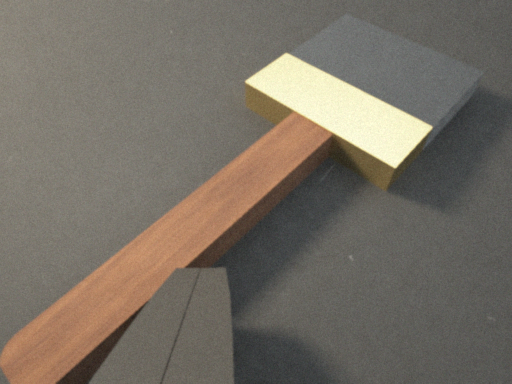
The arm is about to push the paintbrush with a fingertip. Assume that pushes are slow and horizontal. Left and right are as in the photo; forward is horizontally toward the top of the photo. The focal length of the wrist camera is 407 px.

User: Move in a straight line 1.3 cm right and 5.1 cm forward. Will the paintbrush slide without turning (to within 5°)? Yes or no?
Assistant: No

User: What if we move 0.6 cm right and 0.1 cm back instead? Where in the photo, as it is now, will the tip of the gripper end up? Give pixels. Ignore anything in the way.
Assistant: (225, 297)

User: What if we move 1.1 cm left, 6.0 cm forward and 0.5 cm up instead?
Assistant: (185, 130)

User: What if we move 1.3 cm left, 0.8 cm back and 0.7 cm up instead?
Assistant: (147, 312)

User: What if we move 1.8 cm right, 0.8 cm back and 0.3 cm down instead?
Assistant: (269, 325)
